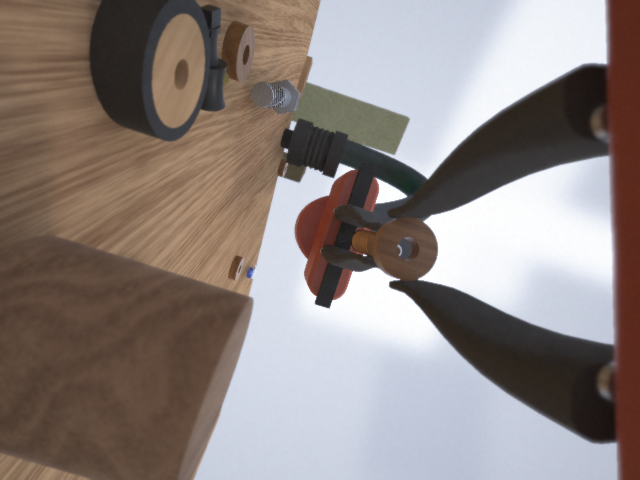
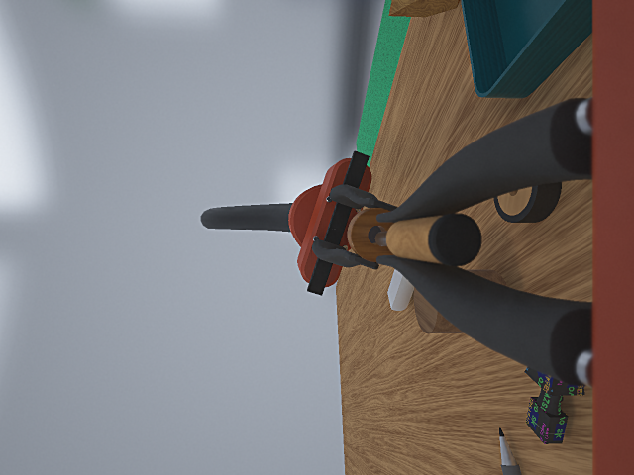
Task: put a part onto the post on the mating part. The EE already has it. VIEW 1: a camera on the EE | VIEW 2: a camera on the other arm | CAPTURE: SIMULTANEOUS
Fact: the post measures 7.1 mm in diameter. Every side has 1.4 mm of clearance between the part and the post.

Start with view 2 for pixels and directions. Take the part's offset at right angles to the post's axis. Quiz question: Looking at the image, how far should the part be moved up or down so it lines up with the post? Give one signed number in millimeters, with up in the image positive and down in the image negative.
-1.8 mm
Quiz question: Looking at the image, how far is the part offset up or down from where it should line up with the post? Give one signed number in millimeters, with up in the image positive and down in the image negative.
+1.8 mm
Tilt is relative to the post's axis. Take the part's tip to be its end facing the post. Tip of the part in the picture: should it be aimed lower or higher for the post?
higher
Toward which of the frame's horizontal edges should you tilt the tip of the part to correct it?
Toward the top edge
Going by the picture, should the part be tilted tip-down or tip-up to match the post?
tip-up
